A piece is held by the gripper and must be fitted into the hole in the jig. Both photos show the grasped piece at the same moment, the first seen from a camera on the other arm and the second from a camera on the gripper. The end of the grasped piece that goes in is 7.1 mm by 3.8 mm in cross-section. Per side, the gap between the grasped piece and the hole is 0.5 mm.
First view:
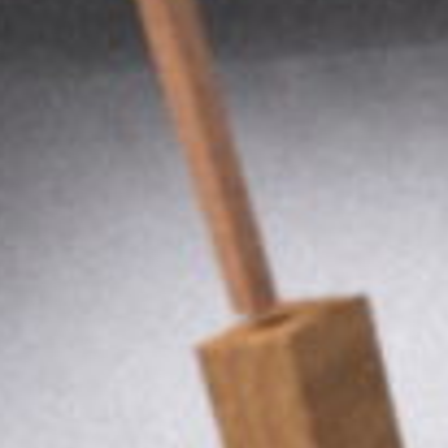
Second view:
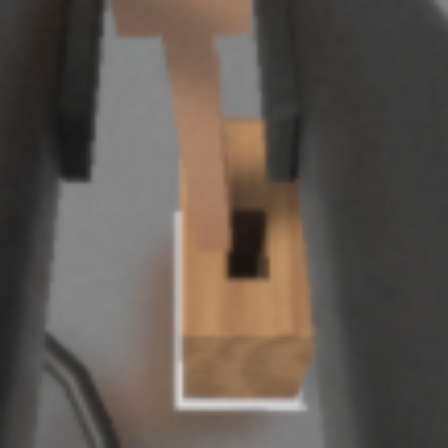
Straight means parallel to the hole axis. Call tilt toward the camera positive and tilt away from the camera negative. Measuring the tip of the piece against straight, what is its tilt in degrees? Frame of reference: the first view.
+2.7°
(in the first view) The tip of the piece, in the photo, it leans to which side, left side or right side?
right
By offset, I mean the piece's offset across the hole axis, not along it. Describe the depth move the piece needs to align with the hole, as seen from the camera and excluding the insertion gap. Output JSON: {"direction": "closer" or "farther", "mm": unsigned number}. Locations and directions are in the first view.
{"direction": "closer", "mm": 4}
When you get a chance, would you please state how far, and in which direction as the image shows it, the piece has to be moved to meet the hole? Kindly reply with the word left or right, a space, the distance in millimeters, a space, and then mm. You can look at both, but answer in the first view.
right 2 mm
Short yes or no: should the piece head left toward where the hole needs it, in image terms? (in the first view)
No
